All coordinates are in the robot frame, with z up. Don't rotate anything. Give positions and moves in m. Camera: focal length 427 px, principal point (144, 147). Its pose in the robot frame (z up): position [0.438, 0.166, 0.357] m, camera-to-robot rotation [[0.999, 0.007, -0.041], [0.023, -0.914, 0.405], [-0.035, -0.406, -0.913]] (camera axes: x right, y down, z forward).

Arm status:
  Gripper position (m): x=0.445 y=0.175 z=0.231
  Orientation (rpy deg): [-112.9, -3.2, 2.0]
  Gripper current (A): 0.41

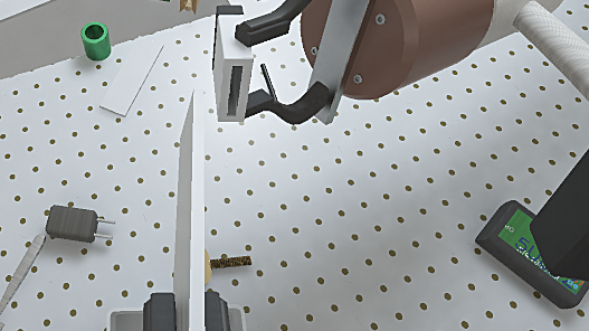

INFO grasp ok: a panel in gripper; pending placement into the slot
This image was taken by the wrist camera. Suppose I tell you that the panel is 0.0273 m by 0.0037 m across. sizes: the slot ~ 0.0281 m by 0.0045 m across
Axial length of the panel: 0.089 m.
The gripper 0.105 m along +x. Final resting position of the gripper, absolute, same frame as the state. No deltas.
x=0.550 y=0.175 z=0.231

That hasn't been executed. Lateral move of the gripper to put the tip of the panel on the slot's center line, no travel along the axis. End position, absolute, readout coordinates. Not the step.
x=0.466 y=0.171 z=0.221

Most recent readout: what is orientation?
[-112.9, -3.2, 2.0]
